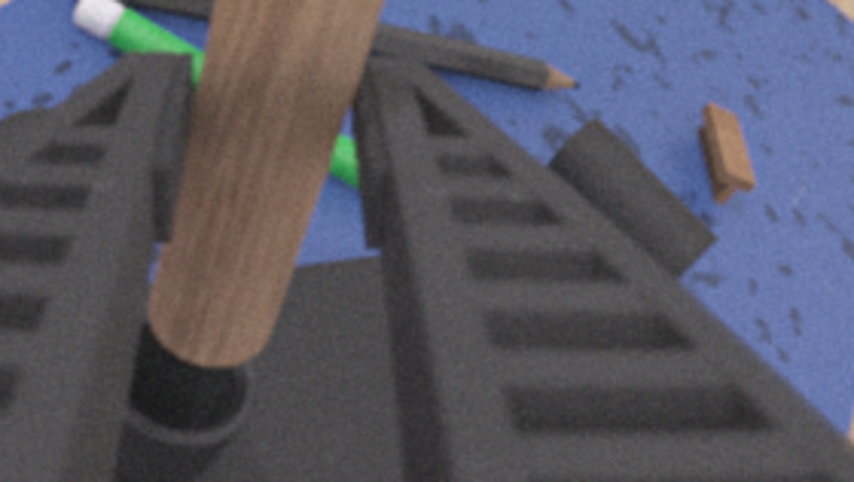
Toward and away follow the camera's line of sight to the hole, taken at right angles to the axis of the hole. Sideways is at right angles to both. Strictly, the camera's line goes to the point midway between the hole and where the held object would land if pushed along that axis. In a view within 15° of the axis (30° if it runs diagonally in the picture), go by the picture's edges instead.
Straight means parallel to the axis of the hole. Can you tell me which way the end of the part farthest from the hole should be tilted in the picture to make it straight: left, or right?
Right

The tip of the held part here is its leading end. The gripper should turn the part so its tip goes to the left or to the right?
So the tip goes to the left.

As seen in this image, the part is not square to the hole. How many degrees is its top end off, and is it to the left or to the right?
10 degrees, to the left

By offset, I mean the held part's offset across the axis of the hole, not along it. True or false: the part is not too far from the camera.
True
